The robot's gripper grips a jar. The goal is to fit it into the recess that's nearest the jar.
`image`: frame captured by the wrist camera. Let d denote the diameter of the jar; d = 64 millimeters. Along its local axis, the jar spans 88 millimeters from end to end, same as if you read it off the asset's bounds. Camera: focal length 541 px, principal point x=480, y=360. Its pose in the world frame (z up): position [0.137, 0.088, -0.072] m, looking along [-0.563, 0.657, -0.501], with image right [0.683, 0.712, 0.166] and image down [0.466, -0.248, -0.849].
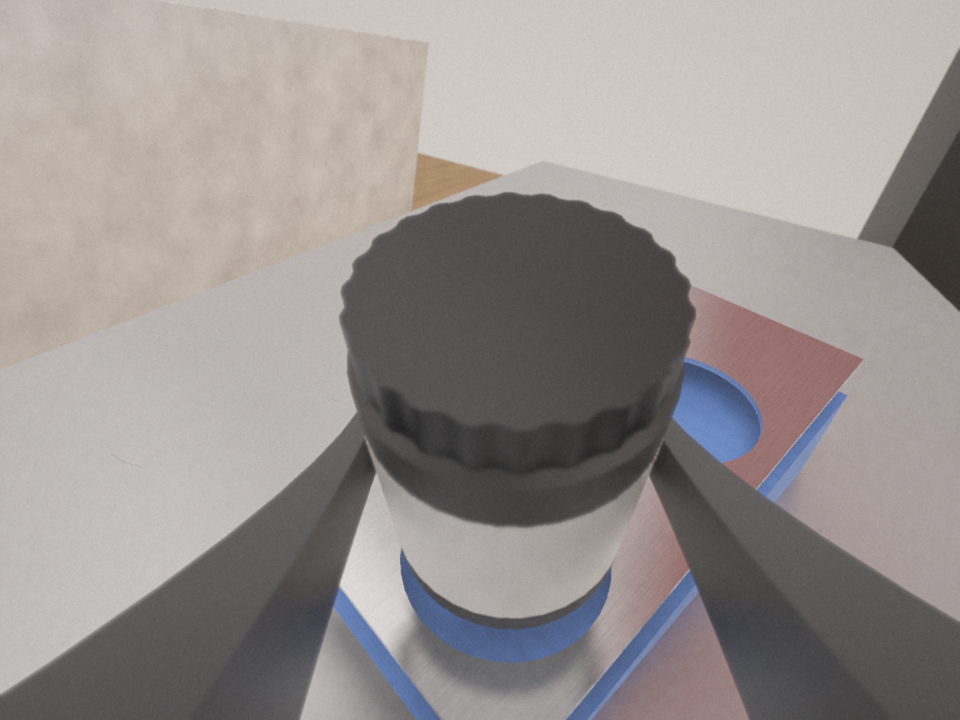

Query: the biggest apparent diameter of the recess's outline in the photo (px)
212 px

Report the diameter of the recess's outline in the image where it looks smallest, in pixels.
191 px

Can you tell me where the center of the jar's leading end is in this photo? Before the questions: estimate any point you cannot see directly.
x=508, y=515

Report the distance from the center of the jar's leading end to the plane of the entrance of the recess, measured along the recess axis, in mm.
18.1 mm

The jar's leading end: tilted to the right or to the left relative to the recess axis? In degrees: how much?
Right, 1°

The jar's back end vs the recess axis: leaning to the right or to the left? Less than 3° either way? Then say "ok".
ok

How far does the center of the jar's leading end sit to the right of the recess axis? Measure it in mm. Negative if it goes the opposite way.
-0.1

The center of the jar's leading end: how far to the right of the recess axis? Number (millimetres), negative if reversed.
-0.1

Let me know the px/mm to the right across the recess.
3.2

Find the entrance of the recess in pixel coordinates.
x=505, y=551

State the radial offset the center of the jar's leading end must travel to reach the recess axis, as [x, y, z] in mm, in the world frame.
[0.5, -0.5, -0.1]

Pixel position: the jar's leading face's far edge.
x=514, y=431

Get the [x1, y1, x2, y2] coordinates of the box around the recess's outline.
[400, 469, 611, 661]

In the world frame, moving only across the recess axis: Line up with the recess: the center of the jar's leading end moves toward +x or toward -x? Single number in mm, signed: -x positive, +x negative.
-0.5

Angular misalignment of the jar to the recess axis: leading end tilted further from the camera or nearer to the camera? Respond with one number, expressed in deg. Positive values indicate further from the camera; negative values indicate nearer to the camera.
+9

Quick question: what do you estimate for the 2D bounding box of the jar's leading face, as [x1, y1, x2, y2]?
[406, 431, 611, 622]

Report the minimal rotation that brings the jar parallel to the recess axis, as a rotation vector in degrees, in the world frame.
[-8, -5, -1]

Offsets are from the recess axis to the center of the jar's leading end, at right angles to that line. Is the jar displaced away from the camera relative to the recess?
Yes

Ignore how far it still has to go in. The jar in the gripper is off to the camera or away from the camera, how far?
Away from the camera, 0.7 mm.

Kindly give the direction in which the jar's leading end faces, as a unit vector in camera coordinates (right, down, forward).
[0.03, 0.67, 0.74]

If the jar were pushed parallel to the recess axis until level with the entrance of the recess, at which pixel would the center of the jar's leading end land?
x=505, y=549
